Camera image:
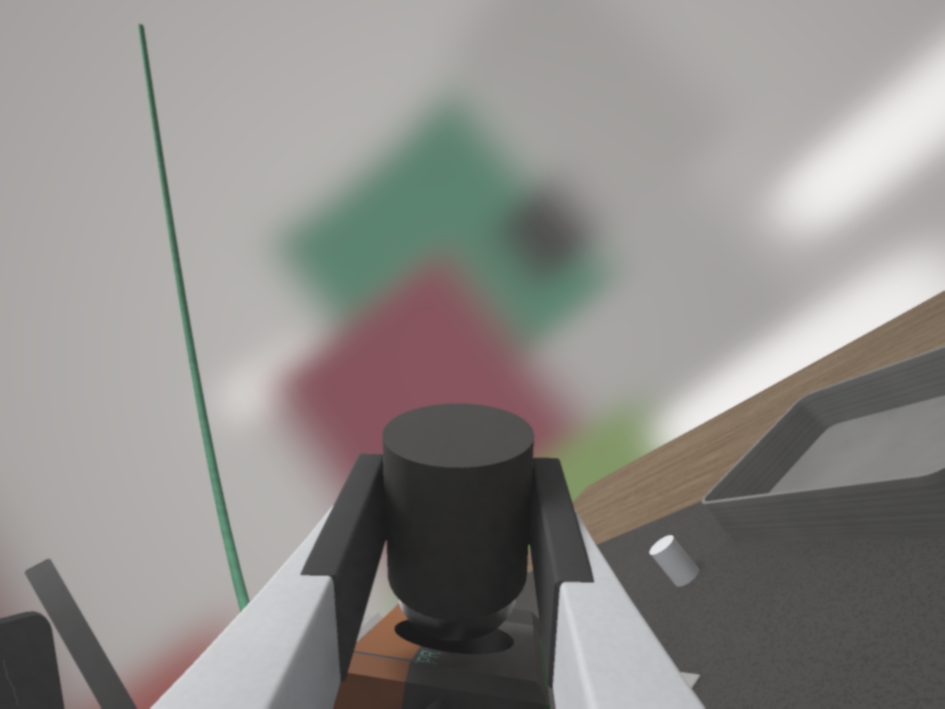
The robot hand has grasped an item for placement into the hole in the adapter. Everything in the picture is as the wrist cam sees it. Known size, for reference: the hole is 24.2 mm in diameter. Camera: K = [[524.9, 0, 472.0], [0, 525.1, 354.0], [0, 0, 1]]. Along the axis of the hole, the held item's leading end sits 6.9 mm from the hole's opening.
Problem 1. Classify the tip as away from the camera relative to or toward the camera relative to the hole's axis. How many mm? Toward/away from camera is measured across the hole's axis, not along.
0.0 mm
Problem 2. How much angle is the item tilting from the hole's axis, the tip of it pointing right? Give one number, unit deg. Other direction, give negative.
5
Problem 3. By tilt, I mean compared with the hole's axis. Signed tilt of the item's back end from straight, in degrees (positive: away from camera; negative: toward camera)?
-30°
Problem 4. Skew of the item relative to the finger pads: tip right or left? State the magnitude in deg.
0 degrees
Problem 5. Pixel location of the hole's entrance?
(454, 633)
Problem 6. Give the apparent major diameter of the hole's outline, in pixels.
120
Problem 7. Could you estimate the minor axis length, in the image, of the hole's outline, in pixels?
35
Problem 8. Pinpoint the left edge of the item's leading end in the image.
(402, 593)
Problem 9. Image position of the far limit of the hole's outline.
(455, 618)
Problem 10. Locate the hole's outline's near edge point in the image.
(452, 652)
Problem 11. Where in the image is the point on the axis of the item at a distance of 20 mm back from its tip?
(457, 510)
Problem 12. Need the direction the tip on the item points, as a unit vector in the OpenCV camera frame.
[-0.01, 0.96, 0.28]
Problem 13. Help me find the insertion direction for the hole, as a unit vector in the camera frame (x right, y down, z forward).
[-0.11, 0.97, -0.23]
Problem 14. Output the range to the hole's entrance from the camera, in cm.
12.0 cm
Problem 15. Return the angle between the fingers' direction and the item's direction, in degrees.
90
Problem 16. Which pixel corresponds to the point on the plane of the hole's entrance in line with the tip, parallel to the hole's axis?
(453, 633)
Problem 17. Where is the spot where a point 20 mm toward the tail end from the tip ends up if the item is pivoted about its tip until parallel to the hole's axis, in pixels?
(468, 495)
